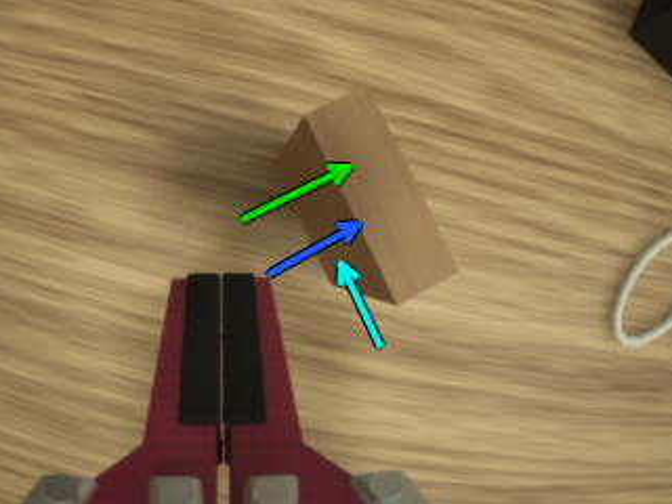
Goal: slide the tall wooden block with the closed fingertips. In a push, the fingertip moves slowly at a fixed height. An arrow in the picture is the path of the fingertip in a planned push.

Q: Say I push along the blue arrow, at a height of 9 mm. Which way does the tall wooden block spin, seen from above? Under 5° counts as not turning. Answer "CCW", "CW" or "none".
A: CCW

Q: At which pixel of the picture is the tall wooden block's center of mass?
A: (345, 207)

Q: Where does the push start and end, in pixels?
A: From (270, 273) to (357, 224)
